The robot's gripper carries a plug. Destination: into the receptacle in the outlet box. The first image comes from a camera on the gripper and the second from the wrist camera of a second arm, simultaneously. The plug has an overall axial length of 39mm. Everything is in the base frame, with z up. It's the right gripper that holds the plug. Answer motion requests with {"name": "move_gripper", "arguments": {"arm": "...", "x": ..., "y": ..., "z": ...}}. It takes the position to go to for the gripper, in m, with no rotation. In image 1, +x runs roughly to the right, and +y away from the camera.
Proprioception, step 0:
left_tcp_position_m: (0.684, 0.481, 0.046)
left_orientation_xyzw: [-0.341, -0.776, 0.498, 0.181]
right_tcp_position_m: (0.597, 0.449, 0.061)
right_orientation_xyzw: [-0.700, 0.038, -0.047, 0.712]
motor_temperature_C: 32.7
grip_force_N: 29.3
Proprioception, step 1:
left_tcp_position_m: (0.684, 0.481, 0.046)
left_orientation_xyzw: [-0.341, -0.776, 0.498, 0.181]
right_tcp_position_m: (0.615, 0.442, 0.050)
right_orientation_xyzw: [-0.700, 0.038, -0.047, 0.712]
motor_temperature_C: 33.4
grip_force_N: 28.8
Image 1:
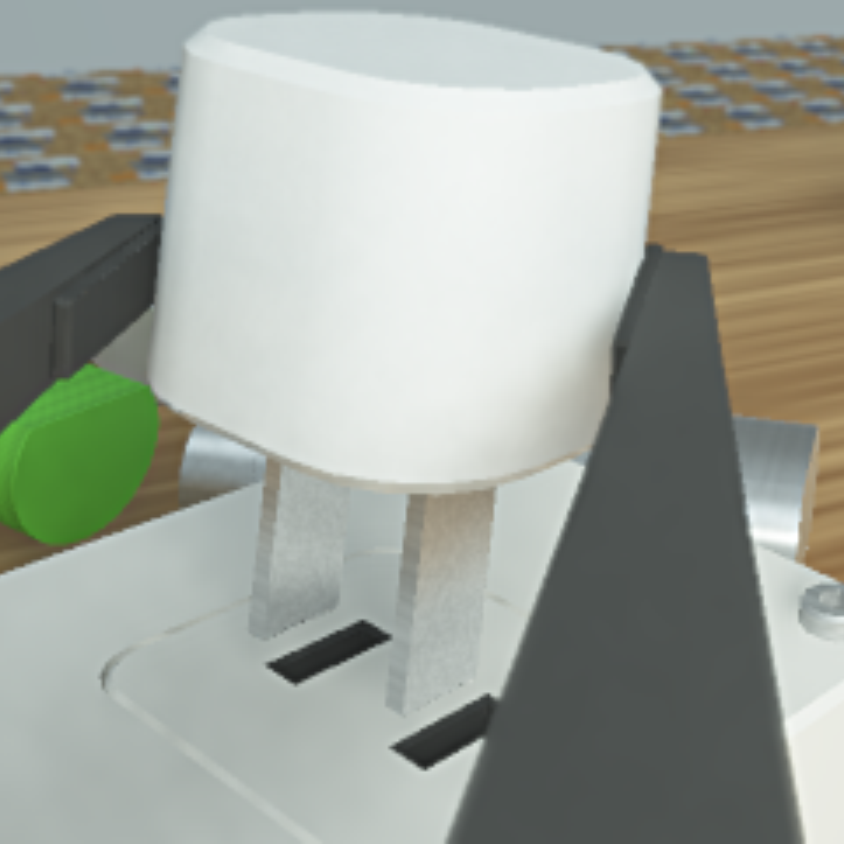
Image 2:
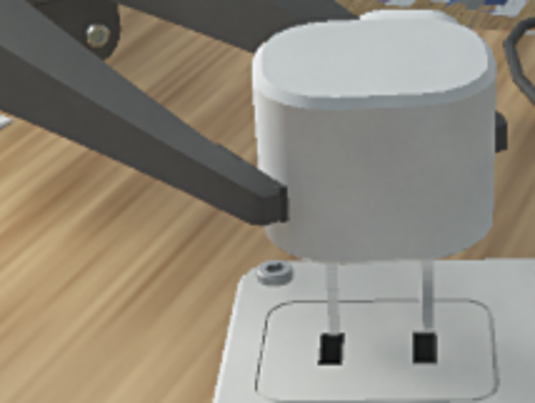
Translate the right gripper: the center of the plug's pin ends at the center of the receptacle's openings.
{"name": "move_gripper", "arguments": {"arm": "right", "x": 0.617, "y": 0.444, "z": 0.047}}

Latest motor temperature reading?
33.4 C
